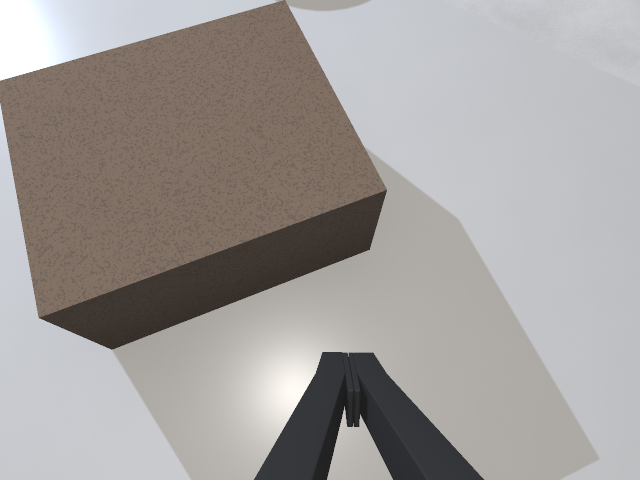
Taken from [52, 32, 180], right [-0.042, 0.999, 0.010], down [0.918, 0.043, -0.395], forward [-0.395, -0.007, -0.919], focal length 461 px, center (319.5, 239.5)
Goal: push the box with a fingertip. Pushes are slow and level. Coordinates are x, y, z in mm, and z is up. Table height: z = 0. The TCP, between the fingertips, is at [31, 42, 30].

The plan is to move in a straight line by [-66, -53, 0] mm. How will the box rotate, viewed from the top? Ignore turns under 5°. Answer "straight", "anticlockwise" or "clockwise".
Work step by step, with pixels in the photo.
The push goes from [347, 367] to [208, 179].
In the photo, it goes mostly up.
The center of mass is at [199, 173]. Projected to the push's height, it's at [196, 167].
The push's line passes through the center of mass.
Pushing up, through the center of mass, slides it with almost no turn.
Answer: straight
